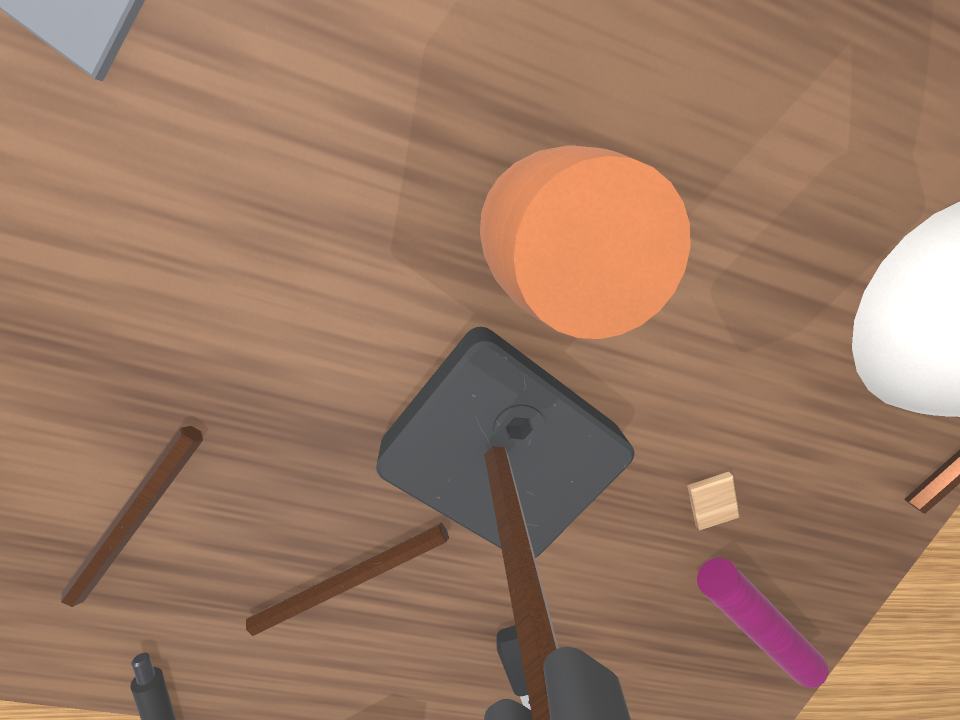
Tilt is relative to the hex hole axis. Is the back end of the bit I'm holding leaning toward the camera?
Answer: No.
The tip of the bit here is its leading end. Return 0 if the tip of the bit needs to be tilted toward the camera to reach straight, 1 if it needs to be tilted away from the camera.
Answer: 1
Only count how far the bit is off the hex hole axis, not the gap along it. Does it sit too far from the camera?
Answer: Yes.
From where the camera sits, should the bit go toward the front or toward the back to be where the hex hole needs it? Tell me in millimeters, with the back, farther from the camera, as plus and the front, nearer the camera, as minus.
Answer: -5 mm
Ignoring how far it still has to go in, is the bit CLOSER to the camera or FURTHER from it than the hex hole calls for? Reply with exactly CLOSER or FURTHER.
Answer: FURTHER
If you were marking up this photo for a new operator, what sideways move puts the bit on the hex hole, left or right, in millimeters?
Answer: Right, 8 mm
